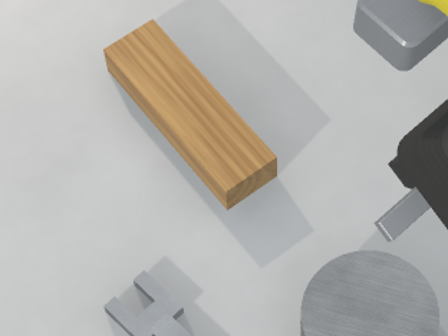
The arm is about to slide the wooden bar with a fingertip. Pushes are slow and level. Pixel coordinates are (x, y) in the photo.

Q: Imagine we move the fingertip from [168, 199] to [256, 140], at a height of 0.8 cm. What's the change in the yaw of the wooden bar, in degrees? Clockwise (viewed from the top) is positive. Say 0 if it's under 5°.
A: -36
